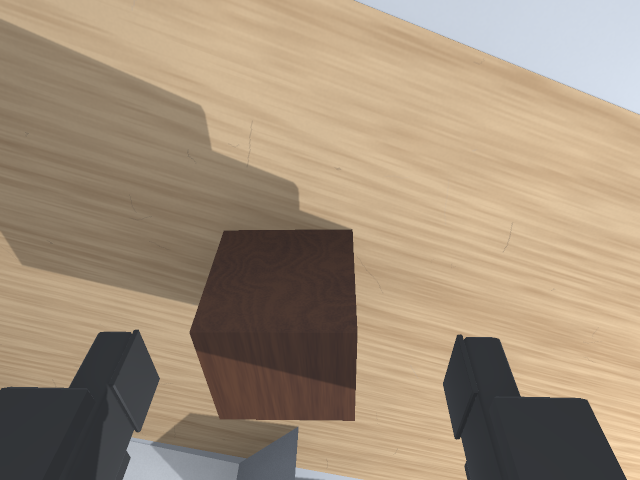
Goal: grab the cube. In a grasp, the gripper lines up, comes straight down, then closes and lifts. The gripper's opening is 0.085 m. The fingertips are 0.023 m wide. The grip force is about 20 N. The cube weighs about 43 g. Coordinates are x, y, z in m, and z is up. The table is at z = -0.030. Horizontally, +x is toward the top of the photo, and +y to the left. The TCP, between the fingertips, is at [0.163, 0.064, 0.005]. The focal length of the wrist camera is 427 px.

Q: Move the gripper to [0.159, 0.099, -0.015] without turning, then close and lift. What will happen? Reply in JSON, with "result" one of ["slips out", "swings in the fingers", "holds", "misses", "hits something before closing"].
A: {"result": "hits something before closing"}

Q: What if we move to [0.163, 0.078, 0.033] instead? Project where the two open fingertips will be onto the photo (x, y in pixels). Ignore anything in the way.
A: [50, 455] and [413, 464]

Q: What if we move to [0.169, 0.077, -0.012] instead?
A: [121, 296] and [397, 299]

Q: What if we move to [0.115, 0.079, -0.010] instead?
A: [154, 397] and [375, 401]

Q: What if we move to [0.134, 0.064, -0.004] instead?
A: [180, 385] and [427, 389]

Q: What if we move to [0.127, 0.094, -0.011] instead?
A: [107, 377] and [336, 382]
